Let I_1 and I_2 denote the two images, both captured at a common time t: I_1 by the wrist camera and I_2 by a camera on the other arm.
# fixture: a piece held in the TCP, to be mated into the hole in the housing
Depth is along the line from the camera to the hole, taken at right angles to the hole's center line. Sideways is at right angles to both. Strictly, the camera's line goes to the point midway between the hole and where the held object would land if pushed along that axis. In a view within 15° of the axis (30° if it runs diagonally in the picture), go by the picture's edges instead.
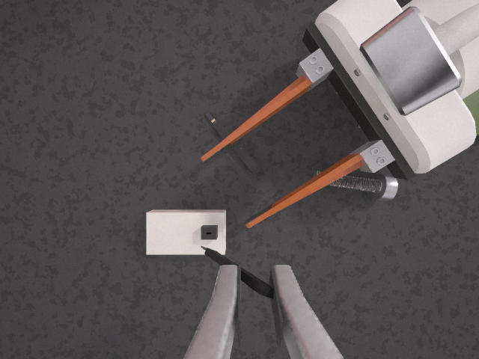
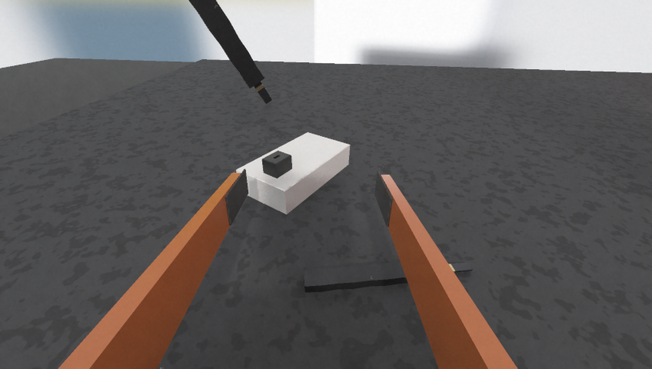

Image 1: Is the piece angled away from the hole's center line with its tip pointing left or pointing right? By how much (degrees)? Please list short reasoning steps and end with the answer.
Tip at [202, 247]
50 mm back along its center line: [242, 274]
If it were straight, that would be at [186, 278]
The difference has a component of 48.9 px right
At about 2.02 px/mm, that's 48.9 / 2.02 = 24.2 mm
Its back end leans asin(24.2 / 50) = 29° that way, so its tip points left
Answer: 29° left
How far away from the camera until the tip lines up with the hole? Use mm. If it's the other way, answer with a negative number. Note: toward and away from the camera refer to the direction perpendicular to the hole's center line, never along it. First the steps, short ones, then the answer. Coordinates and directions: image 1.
Image 1: tip at [202, 247], hole at [208, 233]
Image 2: tip at [268, 101], hole at [276, 156]
Let g be the gap along the axis, d the offset away from image 1's camera, and s the offset to the right in image 1
s ≈ 0.9 mm
In image 1 it looks 9.8 mm out along the axis: 0.27 g + 0.96 d - 0.01 s = 9.8
In image 2 it looks 27.0 mm out along the axis: 0.89 g + 0.44 d - 0.14 s = 27.0
Solving: g = 29.5 mm, d = 1.9 mm
Answer: -1.9
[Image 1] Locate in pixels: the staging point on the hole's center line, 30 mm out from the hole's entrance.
[202, 244]
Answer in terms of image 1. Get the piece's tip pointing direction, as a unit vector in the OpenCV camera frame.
[-0.54, -0.03, 0.84]
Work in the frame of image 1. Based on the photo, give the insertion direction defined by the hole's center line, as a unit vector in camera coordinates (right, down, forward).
[0.00, -0.01, 1.00]
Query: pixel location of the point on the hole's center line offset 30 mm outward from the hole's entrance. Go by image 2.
[271, 101]
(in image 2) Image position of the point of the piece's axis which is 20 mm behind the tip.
[246, 67]
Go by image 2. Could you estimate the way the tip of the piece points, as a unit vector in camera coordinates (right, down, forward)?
[0.29, 0.47, 0.83]
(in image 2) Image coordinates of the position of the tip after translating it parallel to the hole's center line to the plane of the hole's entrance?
[274, 155]
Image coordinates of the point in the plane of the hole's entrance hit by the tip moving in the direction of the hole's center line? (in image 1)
[208, 236]
